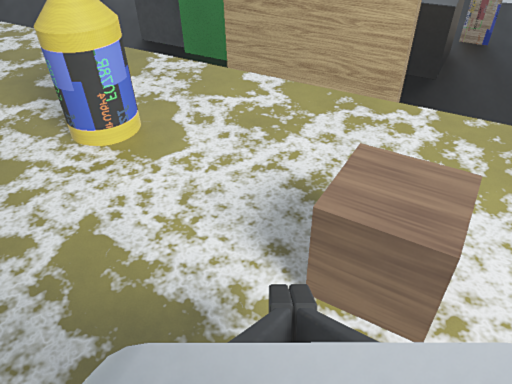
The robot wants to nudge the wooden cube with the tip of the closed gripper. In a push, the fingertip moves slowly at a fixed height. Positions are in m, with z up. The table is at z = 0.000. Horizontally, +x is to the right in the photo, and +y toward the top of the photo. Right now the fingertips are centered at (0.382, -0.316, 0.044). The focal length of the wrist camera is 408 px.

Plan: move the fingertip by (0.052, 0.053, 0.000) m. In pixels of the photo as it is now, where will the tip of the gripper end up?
(387, 224)

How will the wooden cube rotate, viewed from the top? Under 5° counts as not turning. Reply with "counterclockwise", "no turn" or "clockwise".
no turn
